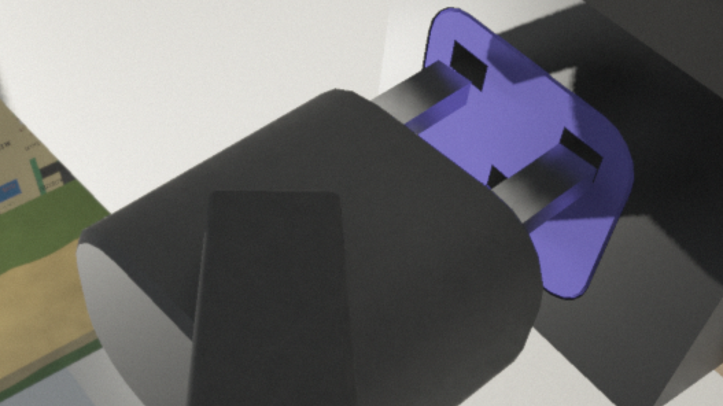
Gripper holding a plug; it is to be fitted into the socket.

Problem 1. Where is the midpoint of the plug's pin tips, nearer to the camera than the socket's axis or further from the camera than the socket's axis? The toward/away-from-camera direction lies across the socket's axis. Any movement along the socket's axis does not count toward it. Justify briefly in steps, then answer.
Leading end at [499, 171], socket at [507, 158]
Gap along the axis ≈ 2.7 mm
Pushed straight in, it lands at [512, 163]
Its miss has a component of 2.6 px nearer to the camera
Scale that way ≈ 4.25 px/mm
Offset = 2.6 / 4.25 = 0.6 mm
Answer: Nearer
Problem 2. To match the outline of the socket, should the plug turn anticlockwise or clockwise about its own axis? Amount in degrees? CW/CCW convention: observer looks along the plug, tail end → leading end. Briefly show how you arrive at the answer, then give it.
Across its leading end, its midline runs from [429, 119] to [575, 227]
Matched to the socket, that would run from [429, 119] to [575, 227]
So it's rolled about 0°
Answer: 0°
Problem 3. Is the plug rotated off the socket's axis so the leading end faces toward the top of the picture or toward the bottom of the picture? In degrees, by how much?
4° up
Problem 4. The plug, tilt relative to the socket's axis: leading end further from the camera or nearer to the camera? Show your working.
Leading end at [499, 171]
50 mm back along its center line: [231, 352]
If it were straight, that would be at [210, 330]
The difference has a component of 6.3 px nearer to the camera
At about 2.32 px/mm, that's 6.3 / 2.32 = 2.7 mm
Its tail end leans asin(2.7 / 50) = 3° that way, so its leading end points further from the camera
Answer: Further
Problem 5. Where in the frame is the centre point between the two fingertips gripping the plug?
[273, 312]
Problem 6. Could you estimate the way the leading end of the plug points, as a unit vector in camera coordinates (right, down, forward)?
[0.76, -0.52, 0.38]
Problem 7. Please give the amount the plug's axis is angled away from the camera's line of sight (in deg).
51
